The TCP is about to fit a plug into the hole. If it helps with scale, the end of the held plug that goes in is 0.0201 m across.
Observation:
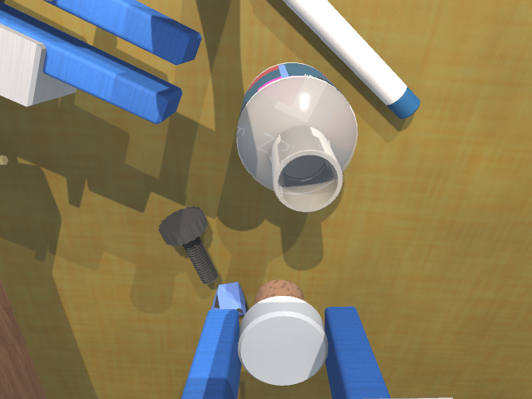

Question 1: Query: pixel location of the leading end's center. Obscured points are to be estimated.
[279, 301]
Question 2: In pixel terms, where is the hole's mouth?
[308, 182]
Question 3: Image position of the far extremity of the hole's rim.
[310, 208]
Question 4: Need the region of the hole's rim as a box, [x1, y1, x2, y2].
[278, 154, 337, 208]
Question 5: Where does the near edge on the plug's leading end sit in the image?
[276, 279]
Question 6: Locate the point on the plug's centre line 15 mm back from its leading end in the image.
[281, 327]
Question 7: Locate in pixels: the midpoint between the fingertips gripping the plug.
[282, 333]
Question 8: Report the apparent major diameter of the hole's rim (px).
60
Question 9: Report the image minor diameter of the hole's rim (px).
53
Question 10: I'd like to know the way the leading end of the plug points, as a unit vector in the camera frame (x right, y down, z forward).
[0.00, -0.30, 0.95]
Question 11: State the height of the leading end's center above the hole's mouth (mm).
10.7
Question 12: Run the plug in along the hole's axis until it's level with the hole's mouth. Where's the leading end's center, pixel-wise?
[278, 281]
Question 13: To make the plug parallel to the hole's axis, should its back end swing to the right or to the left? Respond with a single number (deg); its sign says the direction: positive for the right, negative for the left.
-1
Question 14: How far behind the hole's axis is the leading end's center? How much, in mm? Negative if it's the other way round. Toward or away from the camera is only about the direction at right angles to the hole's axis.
+43.2
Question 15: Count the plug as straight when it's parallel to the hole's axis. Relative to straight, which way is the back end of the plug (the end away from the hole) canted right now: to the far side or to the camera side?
Camera side
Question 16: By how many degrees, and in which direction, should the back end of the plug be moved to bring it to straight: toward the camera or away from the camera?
12°, away from the camera
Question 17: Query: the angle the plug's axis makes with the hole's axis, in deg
12
